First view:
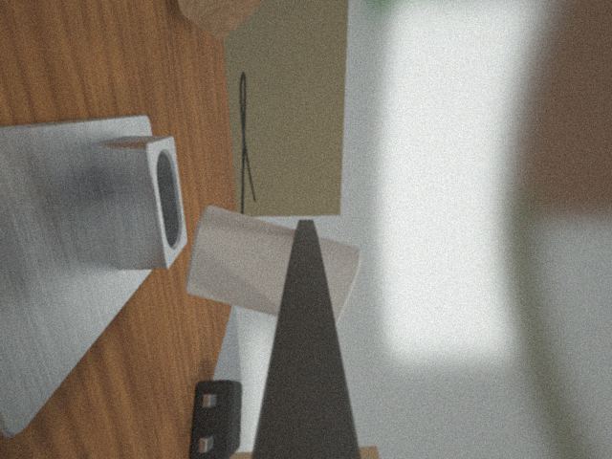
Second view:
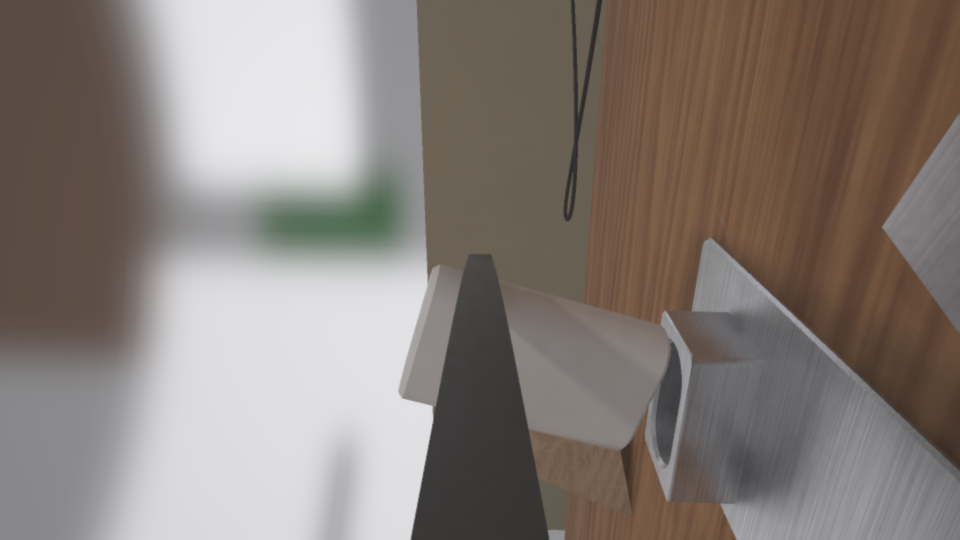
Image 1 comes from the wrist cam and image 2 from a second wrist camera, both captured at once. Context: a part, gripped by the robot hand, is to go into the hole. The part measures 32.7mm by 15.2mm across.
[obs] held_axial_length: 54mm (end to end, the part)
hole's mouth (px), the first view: [170, 200]
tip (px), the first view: [196, 249]
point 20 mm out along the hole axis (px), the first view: [226, 200]
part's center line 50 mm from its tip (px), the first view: [335, 287]
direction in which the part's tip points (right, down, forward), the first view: [-0.96, -0.27, -0.10]
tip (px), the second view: [640, 389]
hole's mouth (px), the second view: [665, 404]
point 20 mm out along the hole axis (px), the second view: [589, 401]
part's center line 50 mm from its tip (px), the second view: [433, 335]
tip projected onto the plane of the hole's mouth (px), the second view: [688, 390]
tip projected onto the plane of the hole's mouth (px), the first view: [163, 250]
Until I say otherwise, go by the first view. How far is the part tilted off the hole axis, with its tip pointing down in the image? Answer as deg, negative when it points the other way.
-17
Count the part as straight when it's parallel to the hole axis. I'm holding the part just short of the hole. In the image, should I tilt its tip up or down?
Down
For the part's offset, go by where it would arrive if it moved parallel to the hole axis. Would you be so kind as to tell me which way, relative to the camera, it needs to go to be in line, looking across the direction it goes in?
Away from the camera
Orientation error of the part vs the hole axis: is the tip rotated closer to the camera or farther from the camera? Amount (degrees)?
closer, 3°
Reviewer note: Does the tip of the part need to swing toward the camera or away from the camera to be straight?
The tip needs to swing 3° away from the camera.
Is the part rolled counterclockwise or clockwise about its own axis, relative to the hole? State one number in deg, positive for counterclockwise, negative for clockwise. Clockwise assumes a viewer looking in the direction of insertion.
+1
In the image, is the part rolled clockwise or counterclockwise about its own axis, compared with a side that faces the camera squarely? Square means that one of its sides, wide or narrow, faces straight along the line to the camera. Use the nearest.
counterclockwise
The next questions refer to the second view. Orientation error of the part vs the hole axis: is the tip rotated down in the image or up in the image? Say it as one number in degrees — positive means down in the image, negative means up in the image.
+12
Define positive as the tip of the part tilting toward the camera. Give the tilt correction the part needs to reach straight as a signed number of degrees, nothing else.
12
